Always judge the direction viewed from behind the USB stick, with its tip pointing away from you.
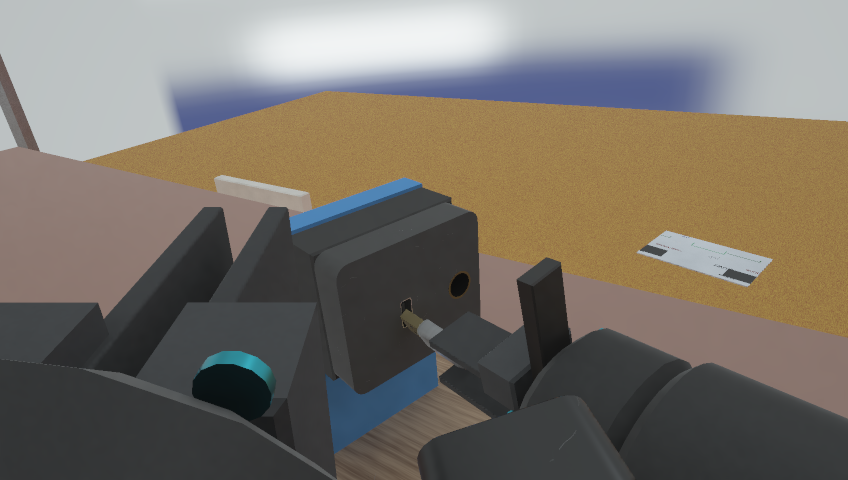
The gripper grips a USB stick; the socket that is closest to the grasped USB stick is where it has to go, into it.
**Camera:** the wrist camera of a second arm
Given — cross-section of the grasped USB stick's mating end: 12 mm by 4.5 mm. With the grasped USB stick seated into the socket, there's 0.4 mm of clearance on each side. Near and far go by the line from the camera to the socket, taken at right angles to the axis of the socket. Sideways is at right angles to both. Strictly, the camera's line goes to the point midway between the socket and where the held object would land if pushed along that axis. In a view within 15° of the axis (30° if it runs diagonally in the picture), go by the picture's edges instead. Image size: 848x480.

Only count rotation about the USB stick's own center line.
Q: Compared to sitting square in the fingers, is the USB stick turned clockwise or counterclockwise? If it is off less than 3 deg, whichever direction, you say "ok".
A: Counterclockwise
